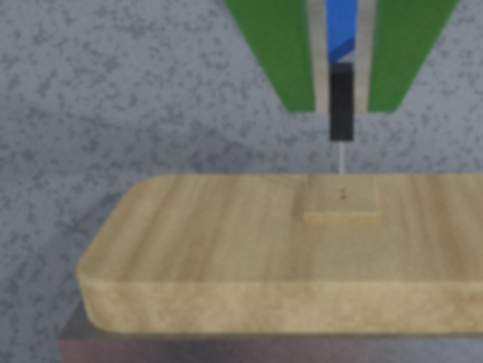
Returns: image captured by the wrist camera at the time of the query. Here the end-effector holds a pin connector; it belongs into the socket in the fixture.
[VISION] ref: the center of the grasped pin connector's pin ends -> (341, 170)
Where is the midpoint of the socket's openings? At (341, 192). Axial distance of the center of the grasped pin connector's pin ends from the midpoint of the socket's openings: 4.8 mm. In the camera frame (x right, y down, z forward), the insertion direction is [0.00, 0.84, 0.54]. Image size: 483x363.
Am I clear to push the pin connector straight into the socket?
Yes. It's lined up and straight, so push it straight in.
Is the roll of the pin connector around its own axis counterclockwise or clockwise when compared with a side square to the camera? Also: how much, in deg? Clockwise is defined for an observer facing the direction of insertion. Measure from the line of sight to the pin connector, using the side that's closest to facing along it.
Unclear from this view: somewhere between 16.0° clockwise and 14.0° counterclockwise. I'd look again from closer, or from another side.
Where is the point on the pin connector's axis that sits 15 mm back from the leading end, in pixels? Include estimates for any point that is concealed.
(341, 95)
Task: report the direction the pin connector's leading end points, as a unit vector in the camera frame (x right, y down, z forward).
[0.01, 0.84, 0.54]
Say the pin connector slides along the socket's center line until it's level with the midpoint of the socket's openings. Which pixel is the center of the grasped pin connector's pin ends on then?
(341, 192)
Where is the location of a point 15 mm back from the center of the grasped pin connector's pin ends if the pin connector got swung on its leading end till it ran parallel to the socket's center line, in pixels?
(341, 95)
